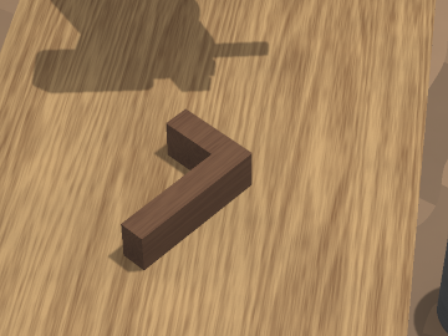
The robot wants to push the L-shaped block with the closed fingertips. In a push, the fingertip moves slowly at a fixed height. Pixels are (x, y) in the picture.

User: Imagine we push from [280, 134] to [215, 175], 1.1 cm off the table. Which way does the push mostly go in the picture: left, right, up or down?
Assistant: left

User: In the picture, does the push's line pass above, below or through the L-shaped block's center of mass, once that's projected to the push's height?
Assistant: Through it

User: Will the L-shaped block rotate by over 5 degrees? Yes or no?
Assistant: No
